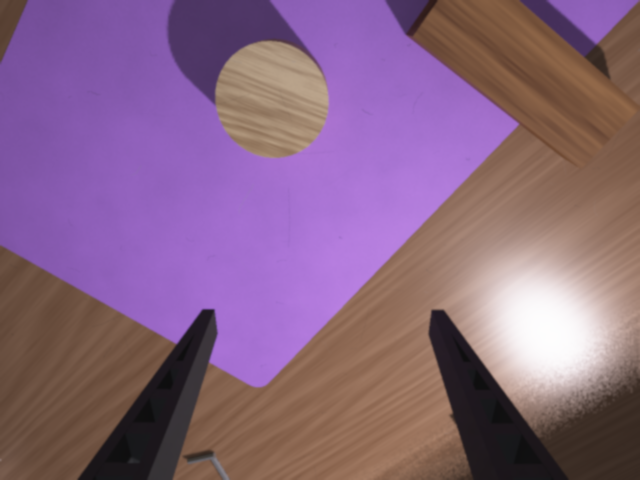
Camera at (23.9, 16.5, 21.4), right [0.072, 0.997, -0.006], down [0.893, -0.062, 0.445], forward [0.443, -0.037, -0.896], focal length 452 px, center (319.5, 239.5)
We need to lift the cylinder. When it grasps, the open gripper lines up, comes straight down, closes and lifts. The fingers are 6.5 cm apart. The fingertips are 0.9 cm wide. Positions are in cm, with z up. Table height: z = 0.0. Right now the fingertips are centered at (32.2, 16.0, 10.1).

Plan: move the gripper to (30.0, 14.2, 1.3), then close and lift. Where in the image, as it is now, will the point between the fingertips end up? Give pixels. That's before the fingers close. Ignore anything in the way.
(281, 168)

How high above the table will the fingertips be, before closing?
1.3 cm

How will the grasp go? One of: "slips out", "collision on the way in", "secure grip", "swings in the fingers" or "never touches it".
never touches it

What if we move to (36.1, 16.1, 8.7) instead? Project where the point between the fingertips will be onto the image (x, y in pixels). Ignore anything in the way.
(334, 381)

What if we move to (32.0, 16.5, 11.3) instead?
(341, 339)

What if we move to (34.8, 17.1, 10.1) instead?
(362, 383)

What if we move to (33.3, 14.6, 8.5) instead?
(285, 321)

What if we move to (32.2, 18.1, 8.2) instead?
(385, 284)

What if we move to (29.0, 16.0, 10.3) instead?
(314, 226)

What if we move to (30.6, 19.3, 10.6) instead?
(438, 279)
